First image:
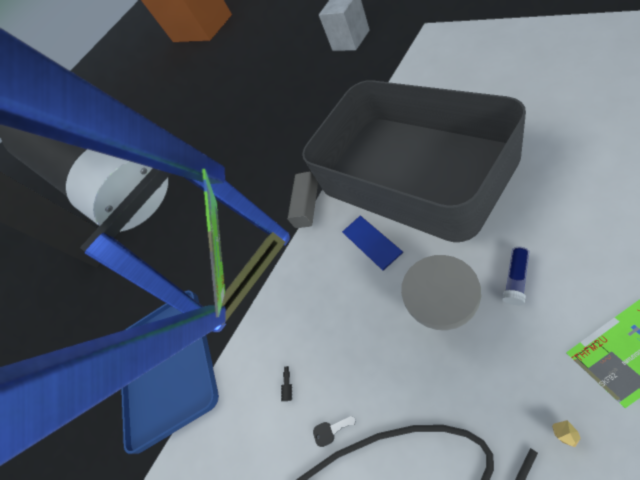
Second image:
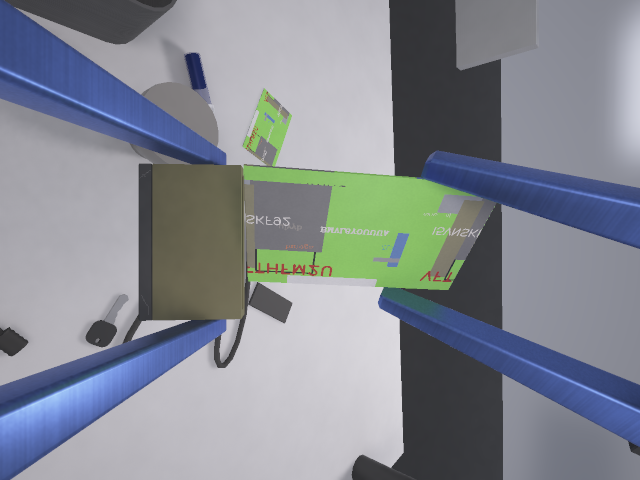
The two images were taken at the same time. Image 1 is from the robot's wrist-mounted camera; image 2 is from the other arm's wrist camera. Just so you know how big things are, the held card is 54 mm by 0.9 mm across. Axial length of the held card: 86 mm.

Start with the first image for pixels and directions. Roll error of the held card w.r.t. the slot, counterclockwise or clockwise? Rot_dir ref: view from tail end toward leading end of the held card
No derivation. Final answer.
Counterclockwise
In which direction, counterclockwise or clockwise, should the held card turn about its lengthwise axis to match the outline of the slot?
Clockwise
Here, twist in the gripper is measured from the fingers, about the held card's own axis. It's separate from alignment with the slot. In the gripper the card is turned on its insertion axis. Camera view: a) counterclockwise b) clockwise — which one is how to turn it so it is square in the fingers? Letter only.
b
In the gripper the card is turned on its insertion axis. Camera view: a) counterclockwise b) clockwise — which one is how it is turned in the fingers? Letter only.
a
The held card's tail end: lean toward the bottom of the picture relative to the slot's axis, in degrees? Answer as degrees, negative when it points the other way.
3
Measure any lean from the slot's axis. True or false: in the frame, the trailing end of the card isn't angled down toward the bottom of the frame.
False
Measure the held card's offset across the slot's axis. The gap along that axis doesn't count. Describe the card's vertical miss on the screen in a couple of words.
Too far up
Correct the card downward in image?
Yes
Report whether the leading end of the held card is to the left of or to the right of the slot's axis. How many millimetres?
Left, 17.4 mm
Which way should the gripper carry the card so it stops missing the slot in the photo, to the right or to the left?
It should carry it to the right.
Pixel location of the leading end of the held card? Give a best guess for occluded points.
(220, 247)
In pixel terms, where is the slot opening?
(248, 277)
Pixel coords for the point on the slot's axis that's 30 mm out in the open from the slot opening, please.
(251, 277)
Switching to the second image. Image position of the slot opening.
(242, 242)
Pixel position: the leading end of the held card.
(246, 230)
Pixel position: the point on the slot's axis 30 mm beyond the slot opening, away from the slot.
(312, 242)
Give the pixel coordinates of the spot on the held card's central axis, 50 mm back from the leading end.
(381, 238)
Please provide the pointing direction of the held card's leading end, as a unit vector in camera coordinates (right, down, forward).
[-0.99, -0.06, -0.10]
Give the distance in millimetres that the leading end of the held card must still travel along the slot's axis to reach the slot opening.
4.5 mm
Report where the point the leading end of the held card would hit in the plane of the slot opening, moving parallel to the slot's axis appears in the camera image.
(233, 230)
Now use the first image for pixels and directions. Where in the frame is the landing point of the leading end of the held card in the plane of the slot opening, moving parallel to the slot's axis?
(220, 247)
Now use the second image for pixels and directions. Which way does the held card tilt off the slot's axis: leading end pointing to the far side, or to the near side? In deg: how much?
Near side, 1 deg
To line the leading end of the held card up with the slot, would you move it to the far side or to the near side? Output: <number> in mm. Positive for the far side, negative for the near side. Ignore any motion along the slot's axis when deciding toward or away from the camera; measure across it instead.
24.5
